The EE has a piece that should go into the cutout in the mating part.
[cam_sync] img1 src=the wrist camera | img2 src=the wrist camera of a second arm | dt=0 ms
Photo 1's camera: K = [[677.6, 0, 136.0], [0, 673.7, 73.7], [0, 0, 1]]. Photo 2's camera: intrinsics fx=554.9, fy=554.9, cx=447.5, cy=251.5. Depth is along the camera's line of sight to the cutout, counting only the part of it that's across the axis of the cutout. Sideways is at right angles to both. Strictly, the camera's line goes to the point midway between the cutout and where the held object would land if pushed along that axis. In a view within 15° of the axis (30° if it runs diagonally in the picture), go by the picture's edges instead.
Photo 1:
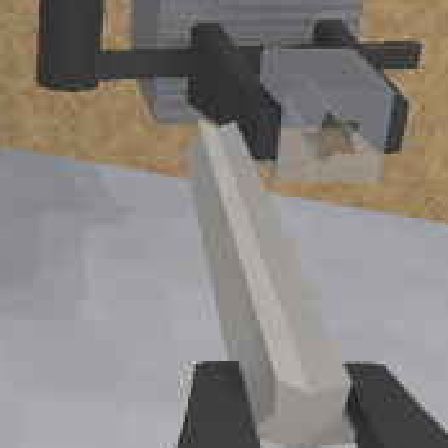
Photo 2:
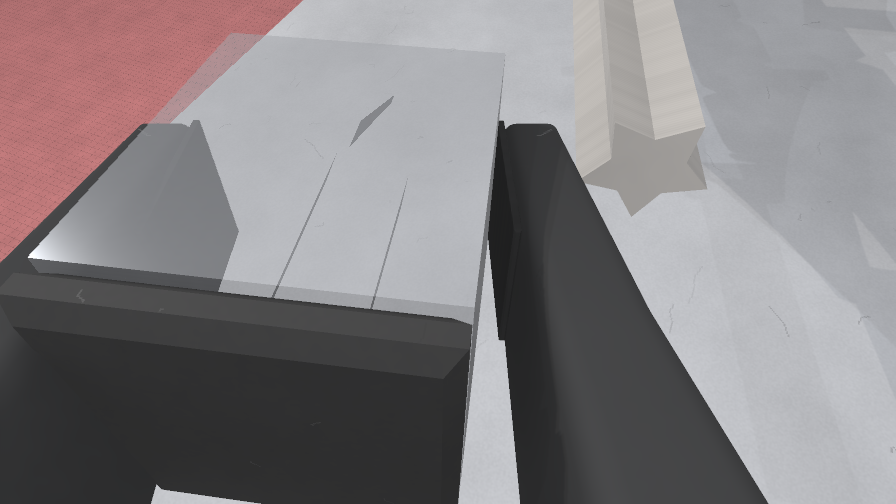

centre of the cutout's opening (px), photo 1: (333, 137)
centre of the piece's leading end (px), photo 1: (214, 144)
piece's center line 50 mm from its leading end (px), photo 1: (245, 238)
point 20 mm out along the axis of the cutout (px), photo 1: (356, 173)
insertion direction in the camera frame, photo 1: [-0.02, -0.37, 0.93]
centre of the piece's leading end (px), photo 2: (645, 169)
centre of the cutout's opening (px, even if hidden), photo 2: (376, 154)
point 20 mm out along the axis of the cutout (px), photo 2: (405, 75)
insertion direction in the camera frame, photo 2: [-0.13, 0.71, -0.69]
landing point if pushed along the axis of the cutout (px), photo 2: (649, 186)
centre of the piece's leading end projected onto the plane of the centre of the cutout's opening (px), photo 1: (212, 138)

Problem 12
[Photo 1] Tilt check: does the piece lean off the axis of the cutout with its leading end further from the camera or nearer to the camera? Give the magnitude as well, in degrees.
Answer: further, 4°

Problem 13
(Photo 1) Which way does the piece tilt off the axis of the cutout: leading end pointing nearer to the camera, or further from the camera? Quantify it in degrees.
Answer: further, 4°

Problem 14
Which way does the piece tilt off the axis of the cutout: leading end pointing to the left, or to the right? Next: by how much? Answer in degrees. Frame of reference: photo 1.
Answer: left, 2°

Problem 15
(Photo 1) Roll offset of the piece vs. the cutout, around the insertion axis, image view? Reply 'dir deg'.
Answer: ccw 15

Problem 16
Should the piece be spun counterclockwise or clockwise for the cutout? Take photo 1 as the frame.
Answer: Clockwise

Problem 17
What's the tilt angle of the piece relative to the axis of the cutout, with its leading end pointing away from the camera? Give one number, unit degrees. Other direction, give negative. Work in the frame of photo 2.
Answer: 5

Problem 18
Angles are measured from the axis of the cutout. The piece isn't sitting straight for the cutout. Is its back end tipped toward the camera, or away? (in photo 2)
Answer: Toward
